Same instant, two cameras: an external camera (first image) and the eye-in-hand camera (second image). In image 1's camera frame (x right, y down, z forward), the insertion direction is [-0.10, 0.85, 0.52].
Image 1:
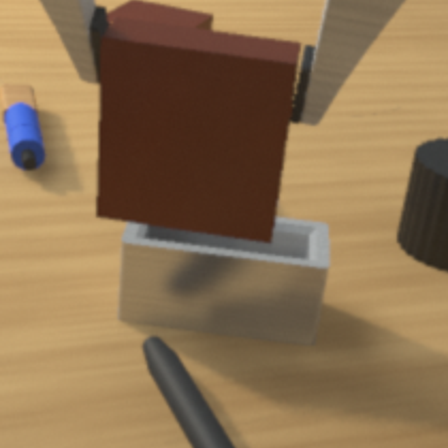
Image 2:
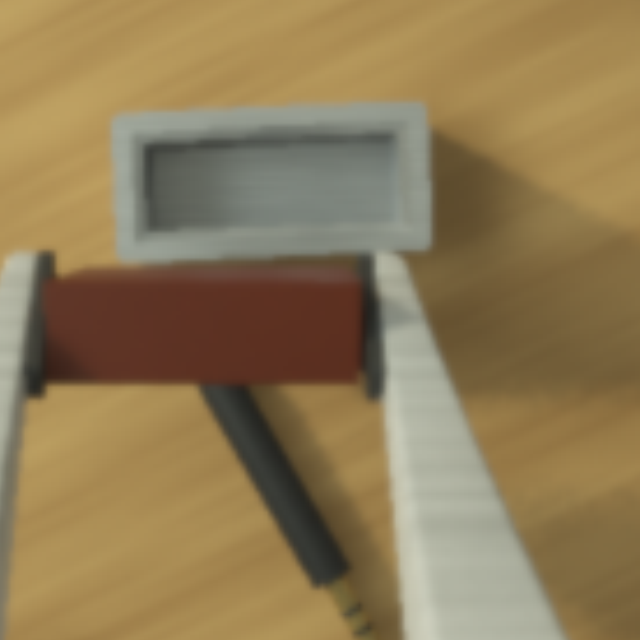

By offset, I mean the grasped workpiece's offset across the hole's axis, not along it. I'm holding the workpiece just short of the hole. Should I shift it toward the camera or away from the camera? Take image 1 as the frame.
I should shift it away from the camera.
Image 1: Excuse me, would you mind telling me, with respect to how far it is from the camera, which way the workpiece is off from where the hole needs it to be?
Too near the camera
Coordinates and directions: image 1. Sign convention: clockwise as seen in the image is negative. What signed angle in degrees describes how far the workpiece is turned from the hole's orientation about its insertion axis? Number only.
-3
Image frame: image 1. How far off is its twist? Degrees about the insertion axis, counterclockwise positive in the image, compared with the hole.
-3
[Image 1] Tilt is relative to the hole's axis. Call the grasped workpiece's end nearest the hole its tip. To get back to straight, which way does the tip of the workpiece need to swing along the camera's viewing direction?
Toward the camera
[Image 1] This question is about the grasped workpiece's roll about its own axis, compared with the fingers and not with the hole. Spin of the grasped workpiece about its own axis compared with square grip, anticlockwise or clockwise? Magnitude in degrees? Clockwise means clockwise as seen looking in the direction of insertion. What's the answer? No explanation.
0°
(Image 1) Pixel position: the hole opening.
(228, 232)
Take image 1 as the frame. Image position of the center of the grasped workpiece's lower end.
(187, 217)
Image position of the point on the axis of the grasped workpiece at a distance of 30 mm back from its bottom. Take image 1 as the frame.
(200, 70)
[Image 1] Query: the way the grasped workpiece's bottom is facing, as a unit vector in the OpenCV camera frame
[-0.09, 0.83, 0.55]
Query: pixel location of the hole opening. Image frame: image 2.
(271, 181)
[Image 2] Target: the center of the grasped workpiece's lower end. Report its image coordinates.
(216, 309)
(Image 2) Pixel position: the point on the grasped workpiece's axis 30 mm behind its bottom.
(204, 328)
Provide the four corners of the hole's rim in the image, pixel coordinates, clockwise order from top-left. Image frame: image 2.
(141, 142), (398, 131), (401, 221), (145, 232)
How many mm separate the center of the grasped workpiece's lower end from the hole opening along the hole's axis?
11.1 mm
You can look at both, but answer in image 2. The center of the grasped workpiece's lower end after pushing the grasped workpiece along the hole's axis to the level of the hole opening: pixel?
(219, 306)
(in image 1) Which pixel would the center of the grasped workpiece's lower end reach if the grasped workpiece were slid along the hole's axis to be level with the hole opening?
(183, 266)
